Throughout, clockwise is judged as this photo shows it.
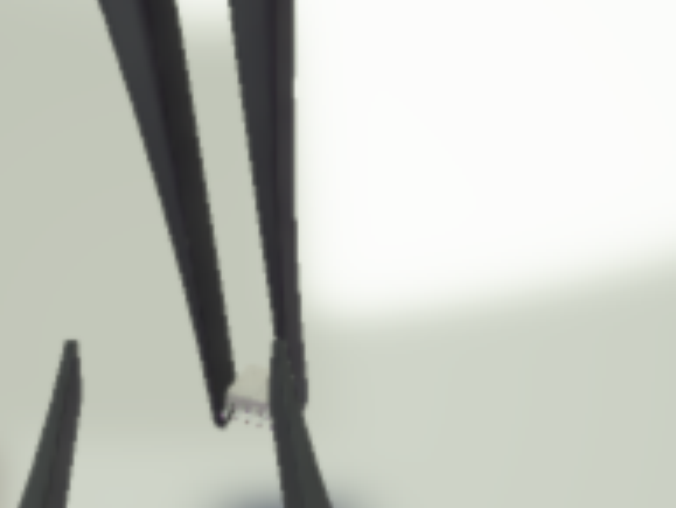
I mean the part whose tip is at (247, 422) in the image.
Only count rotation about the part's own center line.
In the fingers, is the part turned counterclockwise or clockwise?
clockwise
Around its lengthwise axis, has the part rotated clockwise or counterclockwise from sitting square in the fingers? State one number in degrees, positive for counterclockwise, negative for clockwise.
-14.3
